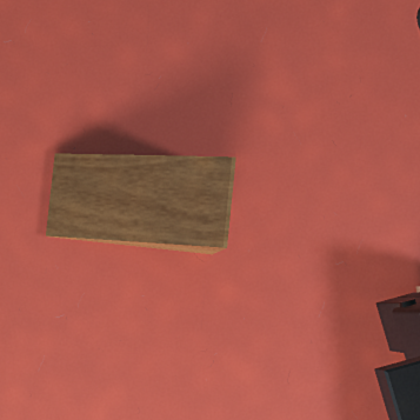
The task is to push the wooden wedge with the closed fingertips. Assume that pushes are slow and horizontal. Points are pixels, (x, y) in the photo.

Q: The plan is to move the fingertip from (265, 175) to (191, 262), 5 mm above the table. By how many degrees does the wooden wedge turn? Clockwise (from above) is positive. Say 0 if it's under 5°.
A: 22
